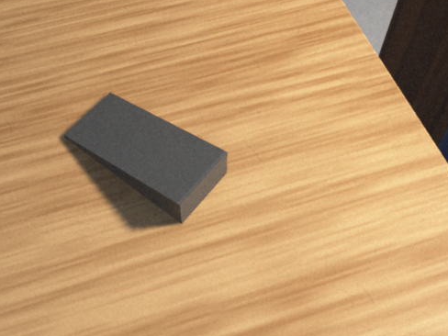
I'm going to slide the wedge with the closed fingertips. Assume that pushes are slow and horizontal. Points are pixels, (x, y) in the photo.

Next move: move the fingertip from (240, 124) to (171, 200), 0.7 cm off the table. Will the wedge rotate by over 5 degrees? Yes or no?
Yes
